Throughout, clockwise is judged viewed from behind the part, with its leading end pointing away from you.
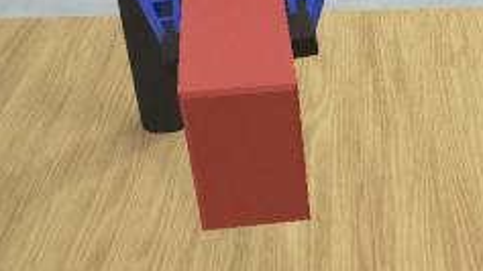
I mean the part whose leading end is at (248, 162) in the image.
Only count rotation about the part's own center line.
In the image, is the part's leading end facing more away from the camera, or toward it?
toward
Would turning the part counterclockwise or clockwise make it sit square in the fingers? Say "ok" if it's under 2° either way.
clockwise
